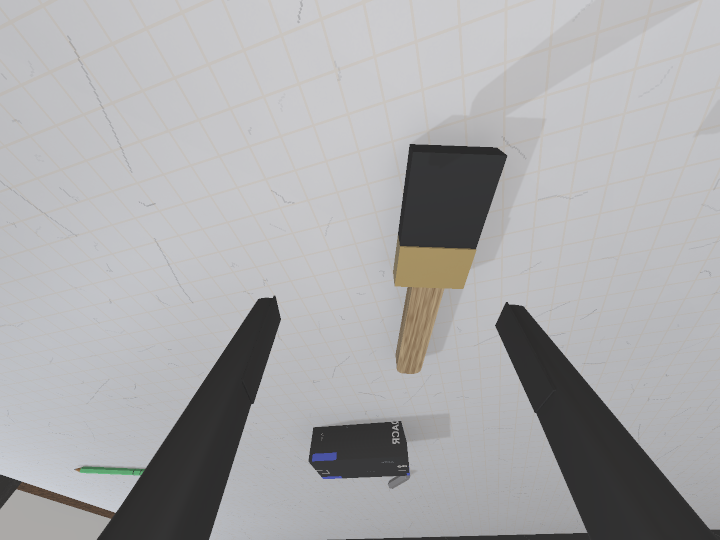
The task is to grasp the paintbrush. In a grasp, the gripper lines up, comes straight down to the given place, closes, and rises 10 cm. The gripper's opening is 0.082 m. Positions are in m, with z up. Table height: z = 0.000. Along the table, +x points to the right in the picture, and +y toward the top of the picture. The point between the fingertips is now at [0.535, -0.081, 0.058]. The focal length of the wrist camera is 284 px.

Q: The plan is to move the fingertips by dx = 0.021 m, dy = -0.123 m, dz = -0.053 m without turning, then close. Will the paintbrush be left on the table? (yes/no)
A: yes

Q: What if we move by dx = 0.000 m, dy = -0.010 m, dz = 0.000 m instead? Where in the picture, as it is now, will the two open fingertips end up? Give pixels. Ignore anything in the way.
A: [282, 324] and [491, 331]

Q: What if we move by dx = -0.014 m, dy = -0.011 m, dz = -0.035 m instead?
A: [272, 271] and [438, 275]

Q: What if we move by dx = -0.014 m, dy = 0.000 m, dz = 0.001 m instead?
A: [241, 308] and [462, 314]

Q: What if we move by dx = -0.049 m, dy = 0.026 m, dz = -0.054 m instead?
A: [193, 183] and [367, 188]
